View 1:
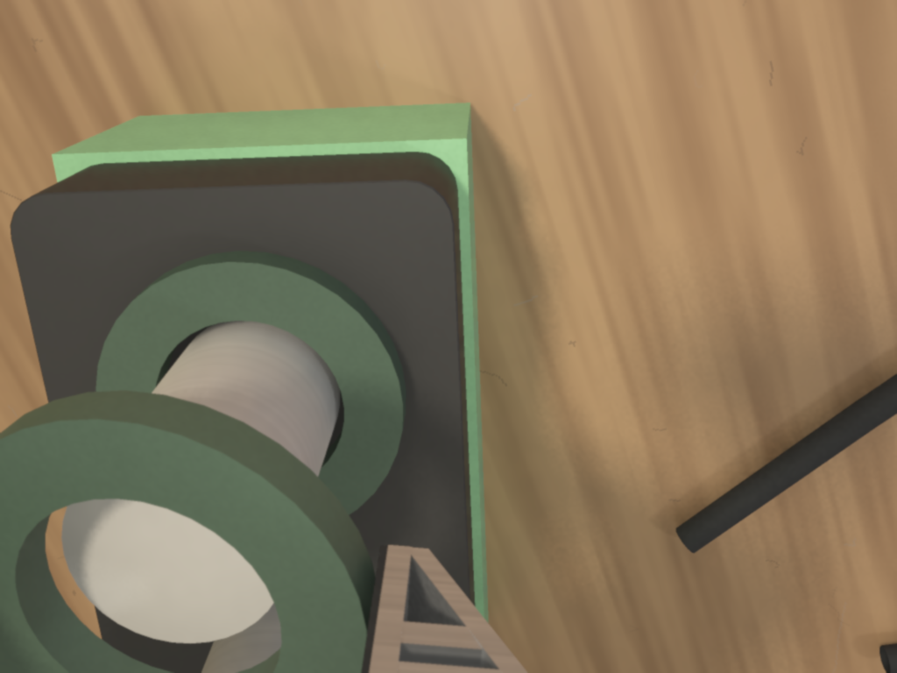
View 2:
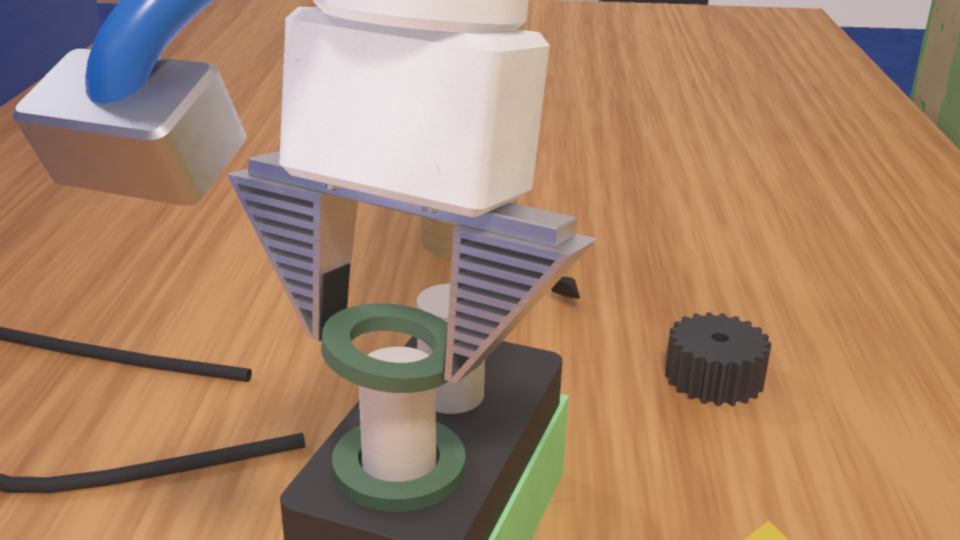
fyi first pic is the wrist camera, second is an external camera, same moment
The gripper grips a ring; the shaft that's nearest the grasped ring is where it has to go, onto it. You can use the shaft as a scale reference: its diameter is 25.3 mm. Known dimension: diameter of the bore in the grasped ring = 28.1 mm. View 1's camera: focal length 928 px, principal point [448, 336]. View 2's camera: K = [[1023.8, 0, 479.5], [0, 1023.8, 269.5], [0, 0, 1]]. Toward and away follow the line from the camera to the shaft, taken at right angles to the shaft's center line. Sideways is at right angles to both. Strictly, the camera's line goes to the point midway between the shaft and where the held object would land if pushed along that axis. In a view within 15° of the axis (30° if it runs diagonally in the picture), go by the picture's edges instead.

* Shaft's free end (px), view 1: [174, 552]
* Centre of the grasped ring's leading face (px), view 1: [170, 577]
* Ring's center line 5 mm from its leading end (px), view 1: [149, 609]
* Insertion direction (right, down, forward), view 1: [0.04, -0.37, 0.93]
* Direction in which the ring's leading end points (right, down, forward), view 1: [0.16, -0.43, 0.89]
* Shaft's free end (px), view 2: [396, 367]
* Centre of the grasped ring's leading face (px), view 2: [391, 353]
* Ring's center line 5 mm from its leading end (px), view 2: [393, 340]
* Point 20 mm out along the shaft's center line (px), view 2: [395, 314]
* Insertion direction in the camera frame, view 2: [-0.02, 0.88, 0.47]
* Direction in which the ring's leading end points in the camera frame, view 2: [-0.16, 0.88, 0.45]
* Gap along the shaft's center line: 5.5 mm
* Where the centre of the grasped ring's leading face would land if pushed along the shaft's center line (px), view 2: [391, 367]
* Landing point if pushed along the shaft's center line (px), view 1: [186, 547]
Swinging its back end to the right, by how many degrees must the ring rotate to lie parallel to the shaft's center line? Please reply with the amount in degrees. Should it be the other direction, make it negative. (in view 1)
4
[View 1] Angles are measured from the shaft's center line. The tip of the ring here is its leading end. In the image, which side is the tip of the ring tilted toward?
Right
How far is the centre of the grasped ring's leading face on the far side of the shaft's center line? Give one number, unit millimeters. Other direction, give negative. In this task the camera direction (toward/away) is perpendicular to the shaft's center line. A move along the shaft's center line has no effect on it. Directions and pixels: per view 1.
-1.4
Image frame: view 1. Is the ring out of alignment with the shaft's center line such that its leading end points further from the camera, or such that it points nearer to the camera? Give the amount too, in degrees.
Nearer, 7 deg
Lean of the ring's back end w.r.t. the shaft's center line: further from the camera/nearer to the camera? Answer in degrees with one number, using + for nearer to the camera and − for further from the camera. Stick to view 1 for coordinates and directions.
-7
